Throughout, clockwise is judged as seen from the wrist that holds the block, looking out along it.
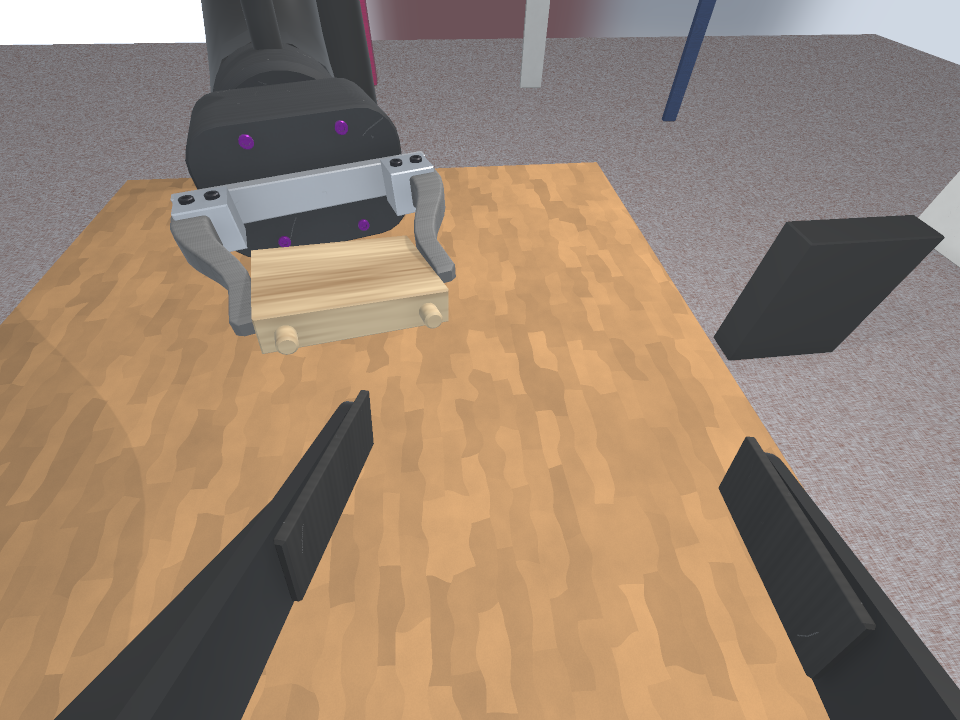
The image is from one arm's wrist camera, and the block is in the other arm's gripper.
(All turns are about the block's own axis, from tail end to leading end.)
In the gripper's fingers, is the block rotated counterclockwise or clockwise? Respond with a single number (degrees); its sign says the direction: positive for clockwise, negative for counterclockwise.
-7
